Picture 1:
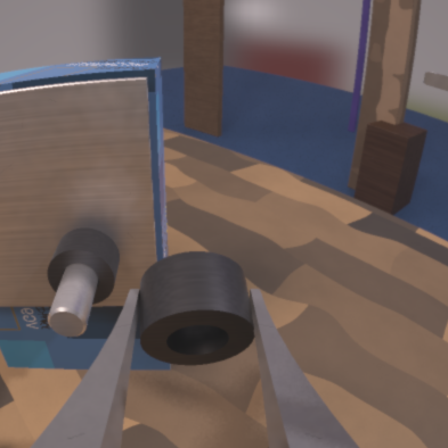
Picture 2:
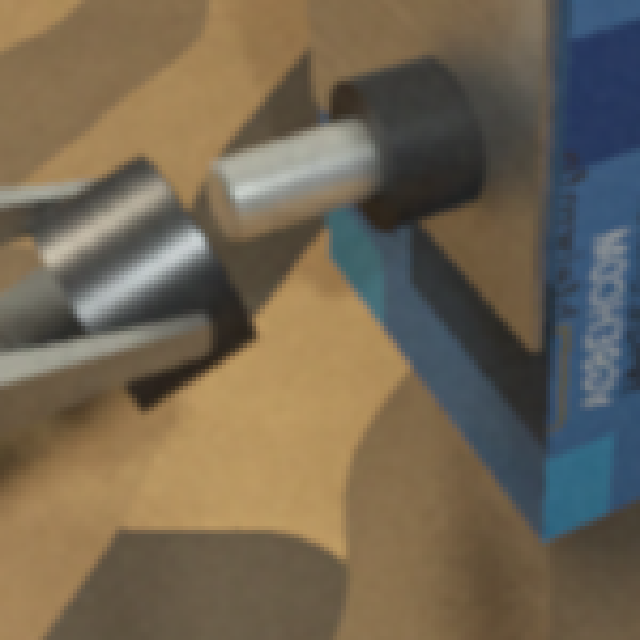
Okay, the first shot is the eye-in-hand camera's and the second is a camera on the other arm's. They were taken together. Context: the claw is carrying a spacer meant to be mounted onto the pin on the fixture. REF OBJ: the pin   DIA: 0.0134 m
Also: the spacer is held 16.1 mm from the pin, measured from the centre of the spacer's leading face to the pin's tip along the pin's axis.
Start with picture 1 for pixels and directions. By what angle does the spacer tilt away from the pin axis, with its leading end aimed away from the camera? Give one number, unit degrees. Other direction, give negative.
-15
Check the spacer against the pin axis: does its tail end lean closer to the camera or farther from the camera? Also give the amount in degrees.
farther, 15°
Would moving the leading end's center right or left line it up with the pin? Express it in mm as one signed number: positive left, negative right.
33
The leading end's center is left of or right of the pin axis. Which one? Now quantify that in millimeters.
right, 33 mm
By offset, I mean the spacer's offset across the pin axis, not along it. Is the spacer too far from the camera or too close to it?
Too close to the camera, by 38 mm.
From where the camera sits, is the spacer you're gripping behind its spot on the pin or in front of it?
In front
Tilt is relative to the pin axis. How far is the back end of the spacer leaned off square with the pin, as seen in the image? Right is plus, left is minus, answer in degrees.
7°
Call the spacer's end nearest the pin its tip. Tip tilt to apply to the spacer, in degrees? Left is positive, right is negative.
-7°
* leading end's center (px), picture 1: [193, 284]
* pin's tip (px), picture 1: [66, 324]
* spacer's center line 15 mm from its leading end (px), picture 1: [197, 337]
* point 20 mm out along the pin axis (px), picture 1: [53, 370]
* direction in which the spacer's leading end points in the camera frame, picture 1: [-0.07, -0.81, 0.58]
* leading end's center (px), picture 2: [200, 246]
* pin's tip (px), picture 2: [219, 203]
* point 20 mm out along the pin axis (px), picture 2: [96, 242]
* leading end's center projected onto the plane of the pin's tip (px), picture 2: [322, 205]
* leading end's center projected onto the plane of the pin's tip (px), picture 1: [192, 249]
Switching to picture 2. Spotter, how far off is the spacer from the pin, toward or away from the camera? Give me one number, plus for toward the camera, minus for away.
+50 mm
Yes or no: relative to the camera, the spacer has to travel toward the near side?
No
